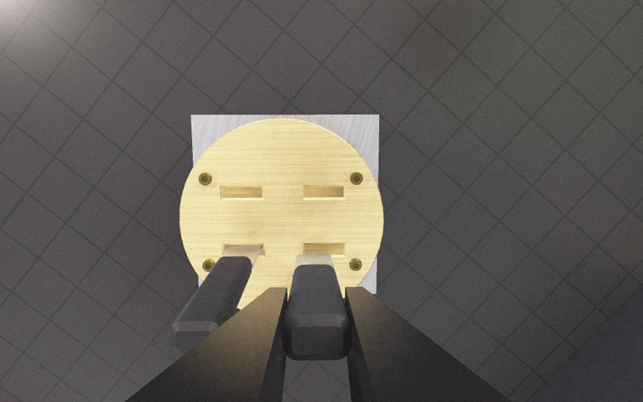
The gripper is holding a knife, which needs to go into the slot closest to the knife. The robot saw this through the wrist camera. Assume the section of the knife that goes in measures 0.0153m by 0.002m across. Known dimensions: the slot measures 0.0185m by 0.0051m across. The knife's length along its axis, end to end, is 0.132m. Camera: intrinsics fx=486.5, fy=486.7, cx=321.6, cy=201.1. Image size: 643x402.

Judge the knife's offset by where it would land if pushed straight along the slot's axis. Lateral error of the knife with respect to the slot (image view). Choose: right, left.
Left

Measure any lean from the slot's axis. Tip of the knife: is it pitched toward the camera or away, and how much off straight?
Away, 8°

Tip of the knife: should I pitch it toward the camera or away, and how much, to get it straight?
Toward, 8°

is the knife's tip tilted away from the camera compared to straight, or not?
yes

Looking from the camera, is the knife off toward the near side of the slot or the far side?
Far side
